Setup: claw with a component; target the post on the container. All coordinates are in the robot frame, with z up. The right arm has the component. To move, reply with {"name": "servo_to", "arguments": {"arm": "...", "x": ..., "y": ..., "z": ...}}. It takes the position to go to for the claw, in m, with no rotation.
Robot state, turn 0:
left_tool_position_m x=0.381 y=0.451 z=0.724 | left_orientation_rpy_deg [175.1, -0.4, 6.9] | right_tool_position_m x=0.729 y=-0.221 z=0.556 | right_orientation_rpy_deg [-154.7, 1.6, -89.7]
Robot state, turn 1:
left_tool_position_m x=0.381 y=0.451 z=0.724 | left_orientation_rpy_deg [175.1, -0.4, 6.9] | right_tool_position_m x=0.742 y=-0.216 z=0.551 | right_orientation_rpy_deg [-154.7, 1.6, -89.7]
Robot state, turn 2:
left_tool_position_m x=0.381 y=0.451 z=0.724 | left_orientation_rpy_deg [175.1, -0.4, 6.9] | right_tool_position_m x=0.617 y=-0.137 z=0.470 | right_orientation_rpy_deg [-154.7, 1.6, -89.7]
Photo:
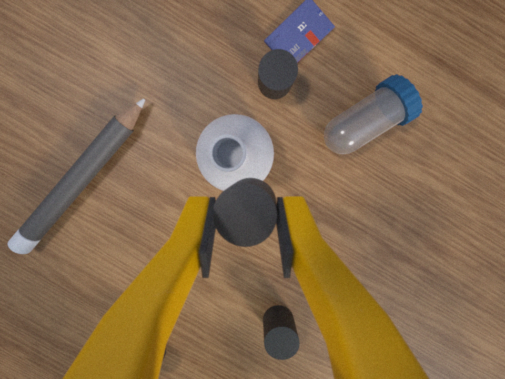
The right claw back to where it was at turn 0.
{"name": "servo_to", "arguments": {"arm": "right", "x": 0.729, "y": -0.221, "z": 0.556}}
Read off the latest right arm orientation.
[-154.7, 1.6, -89.7]
